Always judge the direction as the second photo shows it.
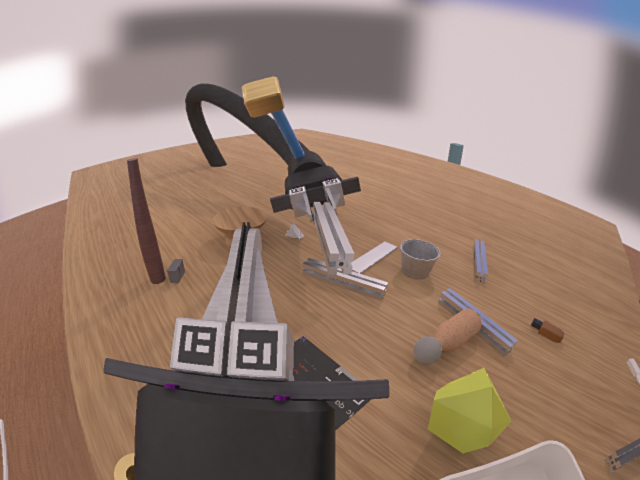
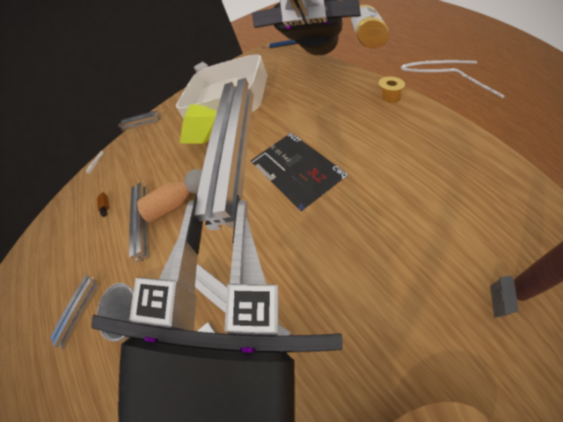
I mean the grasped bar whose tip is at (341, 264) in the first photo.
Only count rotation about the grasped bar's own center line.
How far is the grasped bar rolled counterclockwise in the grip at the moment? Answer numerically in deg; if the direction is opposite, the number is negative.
16.5

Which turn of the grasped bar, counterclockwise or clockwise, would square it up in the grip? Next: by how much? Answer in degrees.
Clockwise, 16.5 degrees
